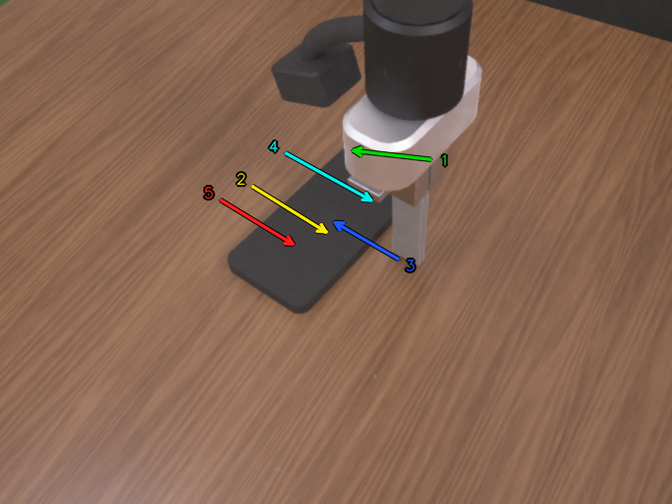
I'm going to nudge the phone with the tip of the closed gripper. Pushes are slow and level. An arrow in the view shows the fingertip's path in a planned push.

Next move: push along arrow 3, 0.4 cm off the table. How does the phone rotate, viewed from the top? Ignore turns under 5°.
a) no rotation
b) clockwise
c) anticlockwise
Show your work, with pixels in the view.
The push goes from (398, 259) to (335, 222).
In the view, it goes mostly left.
The center of mass is at (330, 221).
The push's line passes through the center of mass.
Pushing left, through the center of mass, slides it with almost no turn.
Answer: a
